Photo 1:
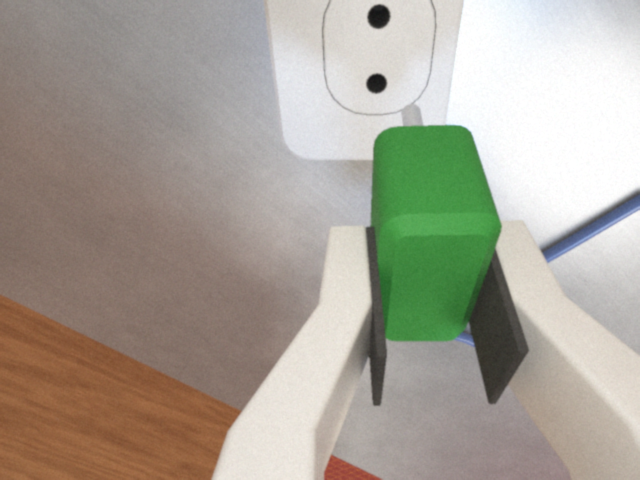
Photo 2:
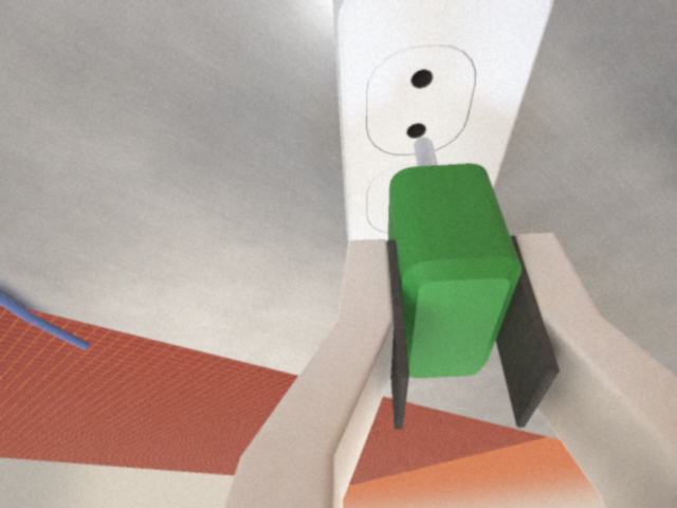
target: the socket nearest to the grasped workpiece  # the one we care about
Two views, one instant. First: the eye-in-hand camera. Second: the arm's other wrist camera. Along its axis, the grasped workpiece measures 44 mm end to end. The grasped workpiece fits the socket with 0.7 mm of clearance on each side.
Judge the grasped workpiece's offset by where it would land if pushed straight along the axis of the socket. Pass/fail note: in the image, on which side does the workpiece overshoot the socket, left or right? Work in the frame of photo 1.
Right
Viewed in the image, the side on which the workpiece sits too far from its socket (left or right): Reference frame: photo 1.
Right
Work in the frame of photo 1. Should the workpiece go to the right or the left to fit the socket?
It should go to the left.
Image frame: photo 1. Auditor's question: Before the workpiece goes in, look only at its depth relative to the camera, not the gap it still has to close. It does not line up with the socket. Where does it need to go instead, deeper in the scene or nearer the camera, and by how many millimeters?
Nearer the camera, 10 mm
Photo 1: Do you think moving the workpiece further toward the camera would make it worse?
No
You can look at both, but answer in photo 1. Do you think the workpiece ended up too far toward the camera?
No
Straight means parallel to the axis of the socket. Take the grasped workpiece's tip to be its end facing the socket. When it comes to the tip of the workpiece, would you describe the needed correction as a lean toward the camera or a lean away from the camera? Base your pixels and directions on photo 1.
Away
